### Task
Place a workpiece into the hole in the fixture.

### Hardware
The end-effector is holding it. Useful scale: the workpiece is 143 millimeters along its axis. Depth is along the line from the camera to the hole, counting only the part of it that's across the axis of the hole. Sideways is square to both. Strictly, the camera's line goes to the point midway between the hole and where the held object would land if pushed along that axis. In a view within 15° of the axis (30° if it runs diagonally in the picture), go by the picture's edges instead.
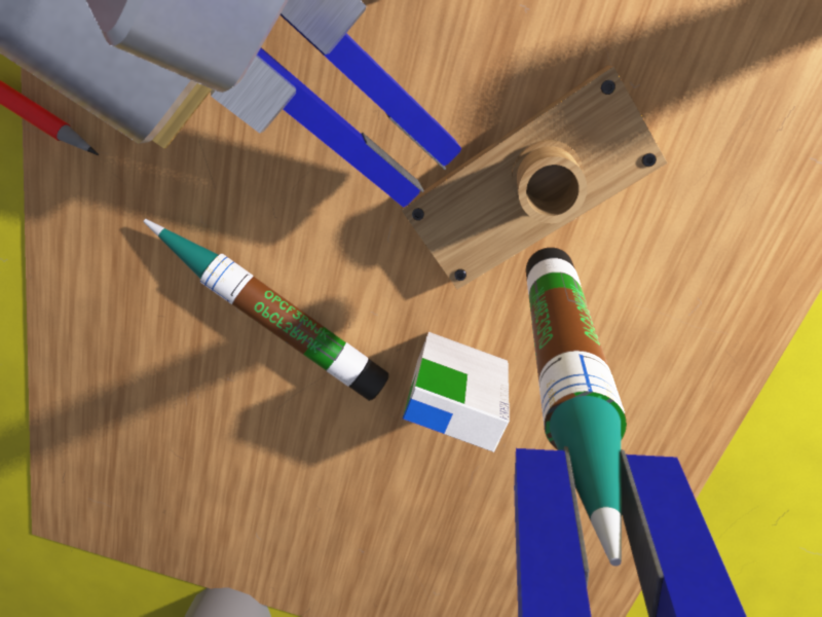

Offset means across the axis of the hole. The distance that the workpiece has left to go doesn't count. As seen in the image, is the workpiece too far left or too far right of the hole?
Too far left
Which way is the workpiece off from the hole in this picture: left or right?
left
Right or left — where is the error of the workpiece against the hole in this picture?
Left
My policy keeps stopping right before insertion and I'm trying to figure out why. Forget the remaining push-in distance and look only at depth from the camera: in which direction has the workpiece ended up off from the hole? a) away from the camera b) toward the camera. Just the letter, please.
a
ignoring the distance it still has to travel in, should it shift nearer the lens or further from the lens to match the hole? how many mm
nearer the lens, 26.5 mm
